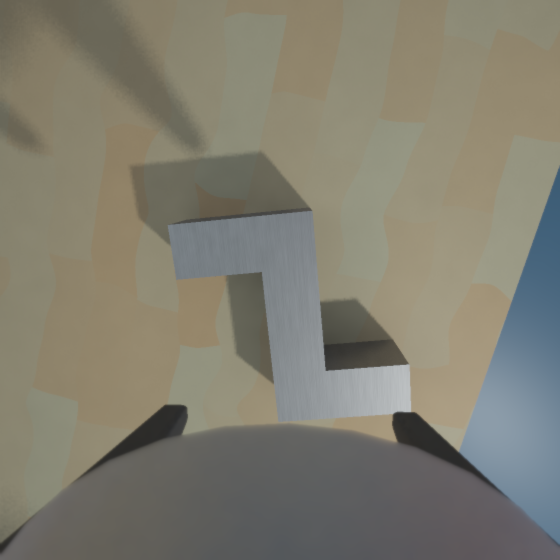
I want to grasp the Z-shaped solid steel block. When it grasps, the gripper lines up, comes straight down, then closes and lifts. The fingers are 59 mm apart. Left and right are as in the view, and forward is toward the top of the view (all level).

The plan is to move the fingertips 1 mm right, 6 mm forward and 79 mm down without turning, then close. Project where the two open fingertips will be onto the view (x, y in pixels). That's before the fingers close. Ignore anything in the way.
[231, 313] and [356, 316]

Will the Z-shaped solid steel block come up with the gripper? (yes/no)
yes

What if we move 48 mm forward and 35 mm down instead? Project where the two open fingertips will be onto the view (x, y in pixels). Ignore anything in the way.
[206, 234] and [377, 237]

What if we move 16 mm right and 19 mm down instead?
[248, 383] and [426, 388]

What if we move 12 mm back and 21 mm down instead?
[204, 411] and [376, 416]

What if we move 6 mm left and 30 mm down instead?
[193, 368] and [356, 373]

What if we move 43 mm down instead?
[215, 354] and [366, 358]

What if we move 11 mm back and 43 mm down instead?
[216, 381] and [365, 386]

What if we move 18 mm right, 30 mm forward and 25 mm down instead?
[257, 293] and [436, 297]
